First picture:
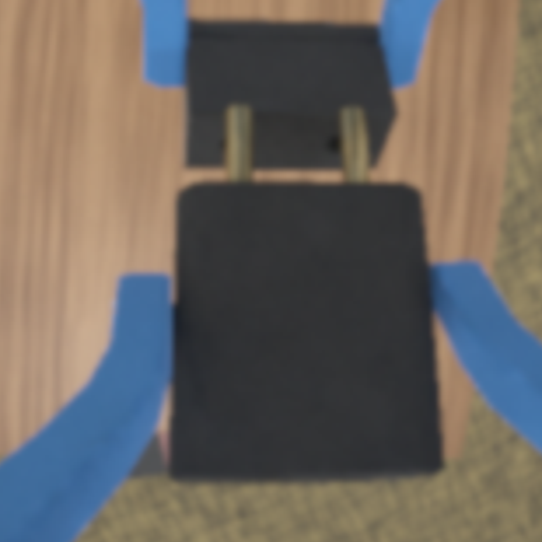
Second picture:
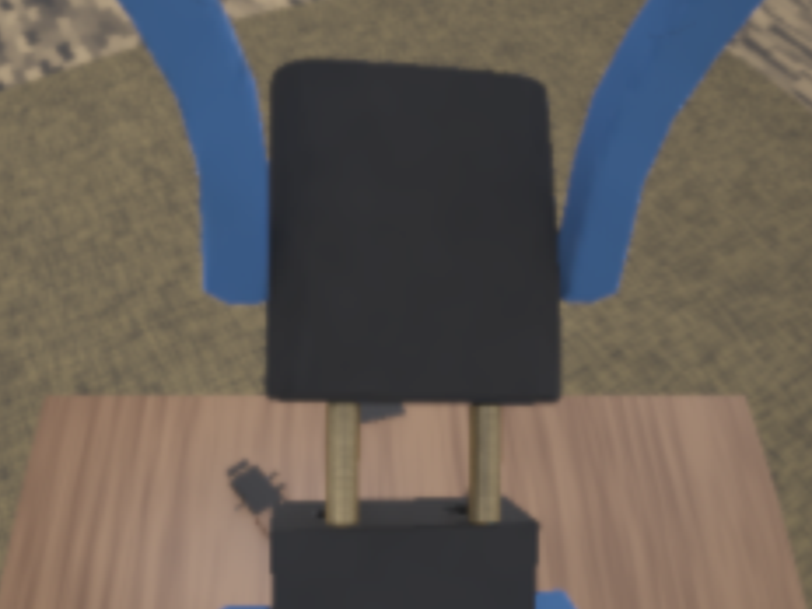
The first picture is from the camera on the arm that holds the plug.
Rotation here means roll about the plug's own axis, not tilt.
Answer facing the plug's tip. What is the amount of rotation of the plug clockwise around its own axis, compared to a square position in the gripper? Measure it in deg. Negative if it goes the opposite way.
0
